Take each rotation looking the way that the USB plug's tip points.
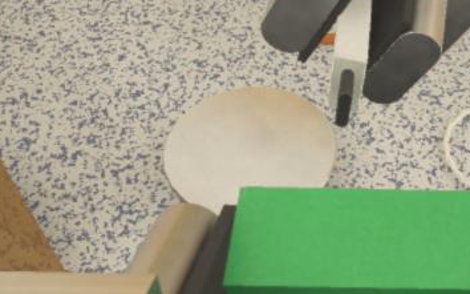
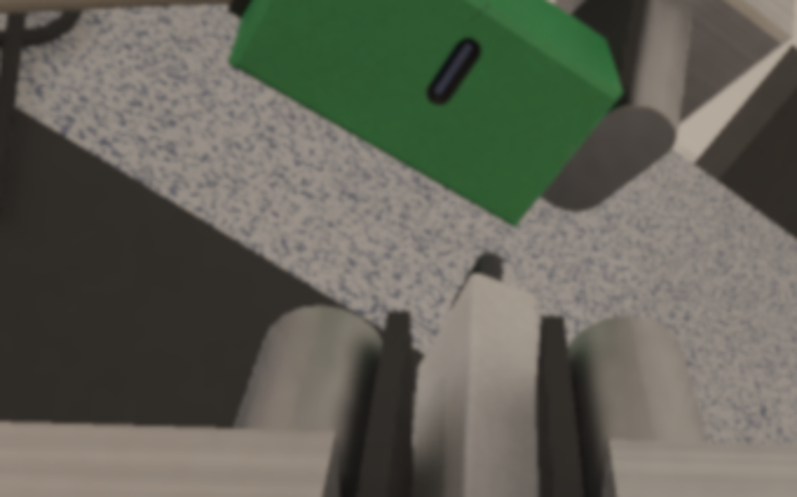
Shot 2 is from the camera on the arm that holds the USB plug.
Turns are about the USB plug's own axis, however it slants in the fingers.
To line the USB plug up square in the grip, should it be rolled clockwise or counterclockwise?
Counterclockwise
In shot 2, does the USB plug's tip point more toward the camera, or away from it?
Away
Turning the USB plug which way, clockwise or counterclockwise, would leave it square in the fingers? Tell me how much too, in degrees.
Counterclockwise, 23.0 deg
